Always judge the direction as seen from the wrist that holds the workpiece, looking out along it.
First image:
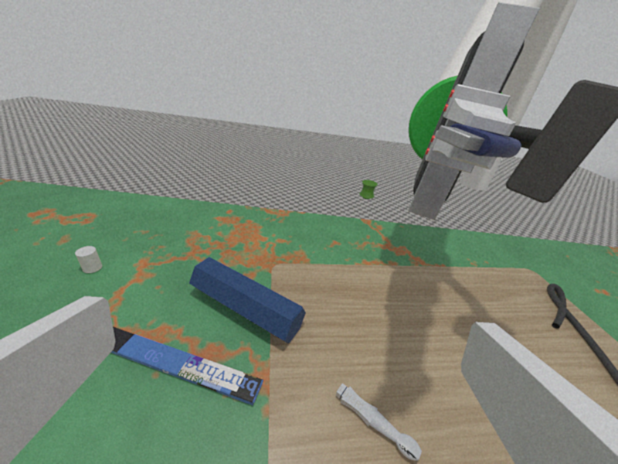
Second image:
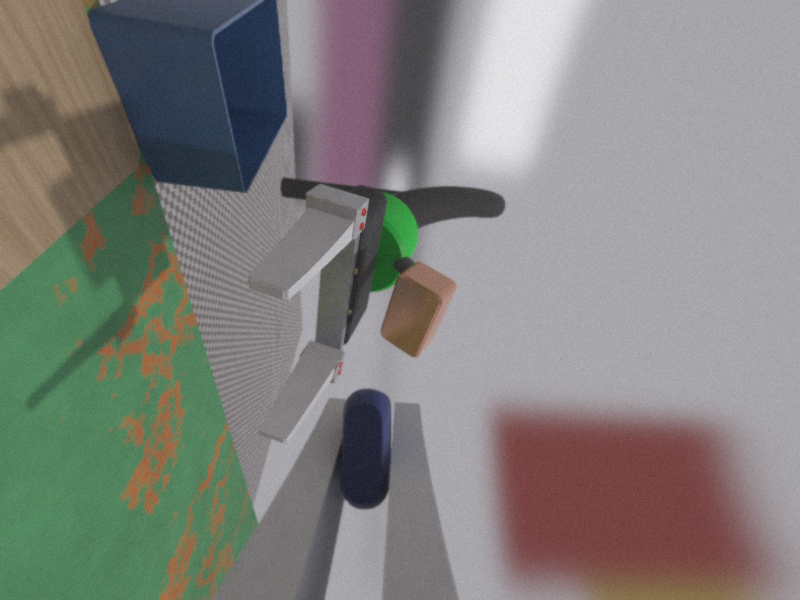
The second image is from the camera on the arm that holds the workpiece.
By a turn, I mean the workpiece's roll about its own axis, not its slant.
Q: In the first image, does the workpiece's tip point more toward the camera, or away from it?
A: toward

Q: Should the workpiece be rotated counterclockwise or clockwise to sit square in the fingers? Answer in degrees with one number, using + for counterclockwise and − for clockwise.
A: -4
